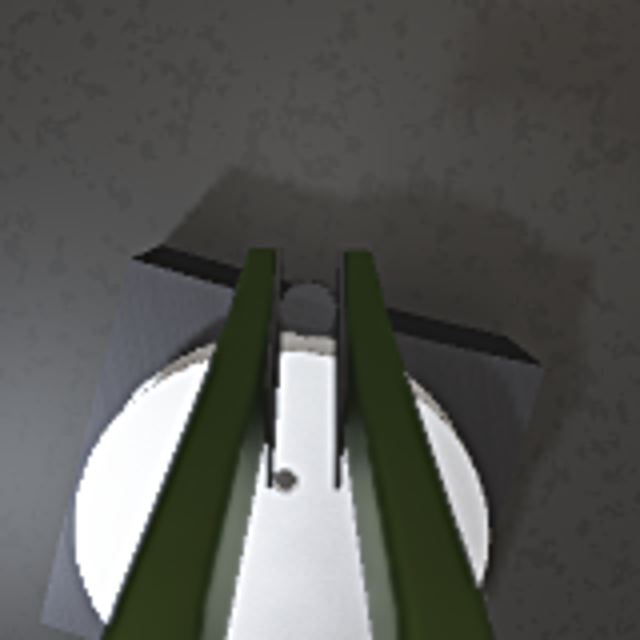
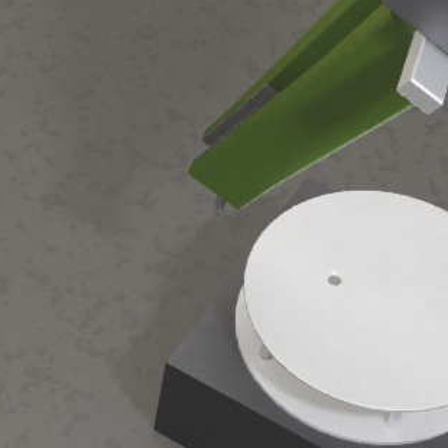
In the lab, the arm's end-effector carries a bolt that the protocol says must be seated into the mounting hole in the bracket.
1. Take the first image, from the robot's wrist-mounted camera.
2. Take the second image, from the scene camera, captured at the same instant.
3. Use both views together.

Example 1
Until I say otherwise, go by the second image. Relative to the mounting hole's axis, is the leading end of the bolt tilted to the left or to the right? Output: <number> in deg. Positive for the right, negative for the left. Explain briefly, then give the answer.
Leading end at (218, 210)
10 mm back along its center line: (221, 192)
If it were straight, that would be at (222, 191)
The difference has a component of 0.9 px to the left
At about 2.99 px/mm, that's 0.9 / 2.99 = 0.3 mm
Its back end leans asin(0.3 / 10) = 2° that way, so its leading end points to the right
Answer: 2
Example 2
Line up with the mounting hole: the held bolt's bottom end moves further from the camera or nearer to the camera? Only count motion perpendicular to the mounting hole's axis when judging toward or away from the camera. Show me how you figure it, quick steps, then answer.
The second image: leading end at (218, 210), mounting hole at (335, 278)
The first image: leading end at (318, 290), mounting hole at (285, 481)
Let g be the gap along the axis, d the offset away from the second image's camera, and s the offset to the right in the second image
s ≈ -43.8 mm
In the second image it looks 10.6 mm out along the axis: 0.64 g + 0.77 d + 0.05 s = 10.6
In the first image it looks 3.2 mm across the axis (right is positive): 0.99 d + 0.12 s = 3.2
Solving: g = 9.7 mm, d = 8.5 mm
Answer: Nearer
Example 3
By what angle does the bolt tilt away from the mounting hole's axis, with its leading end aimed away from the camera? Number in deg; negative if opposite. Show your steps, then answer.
If it were straight, the bolt would be seen about 41° from end-on
It's seen about 38° from end-on
Its back end leans 41 - 38 = 3° nearer to the camera, so its leading end points further from the camera
Answer: 3
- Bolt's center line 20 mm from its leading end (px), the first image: (312, 301)
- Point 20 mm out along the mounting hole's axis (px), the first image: (282, 513)
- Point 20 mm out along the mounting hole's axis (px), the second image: (347, 241)
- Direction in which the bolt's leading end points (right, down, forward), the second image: [0.04, 0.50, 0.87]
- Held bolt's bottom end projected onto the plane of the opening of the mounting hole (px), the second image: (214, 229)
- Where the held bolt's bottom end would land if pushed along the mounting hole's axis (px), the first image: (318, 284)
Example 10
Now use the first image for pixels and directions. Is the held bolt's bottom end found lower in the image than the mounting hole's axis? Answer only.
No
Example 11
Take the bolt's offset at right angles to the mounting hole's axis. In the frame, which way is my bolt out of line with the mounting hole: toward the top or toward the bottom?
top
